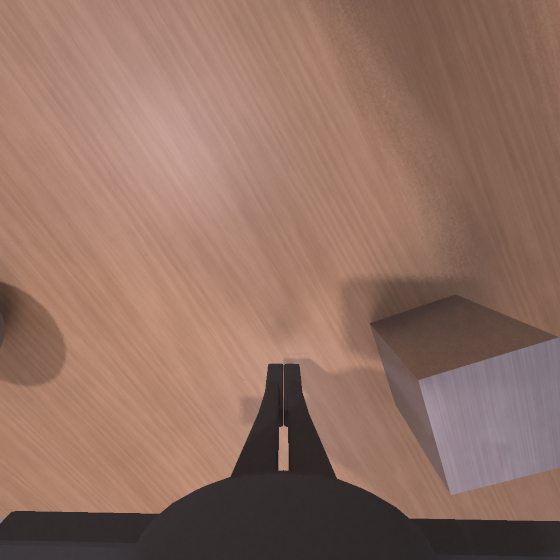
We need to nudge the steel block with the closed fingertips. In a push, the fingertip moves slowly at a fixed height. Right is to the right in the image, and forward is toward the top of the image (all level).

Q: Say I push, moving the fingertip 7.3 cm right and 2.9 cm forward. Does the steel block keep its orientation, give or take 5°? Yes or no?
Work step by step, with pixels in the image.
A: The push goes from [283, 370] to [436, 317].
In the image, it goes mostly right.
The center of mass is at [453, 380]. Projected to the push's height, it's at [441, 369].
The push's line passes above the center of mass.
Pushing right, above the center of mass, turns it clockwise.
Answer: No

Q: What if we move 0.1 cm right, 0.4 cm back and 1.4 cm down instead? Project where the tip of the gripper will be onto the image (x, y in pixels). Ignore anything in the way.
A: [284, 361]
